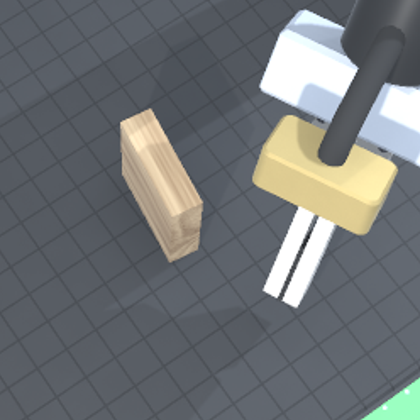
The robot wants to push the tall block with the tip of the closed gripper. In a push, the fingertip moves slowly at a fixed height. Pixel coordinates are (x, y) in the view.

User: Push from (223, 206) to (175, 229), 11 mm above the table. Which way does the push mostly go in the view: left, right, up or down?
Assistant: left

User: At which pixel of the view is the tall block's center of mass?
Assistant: (160, 187)

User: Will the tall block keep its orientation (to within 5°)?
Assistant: No
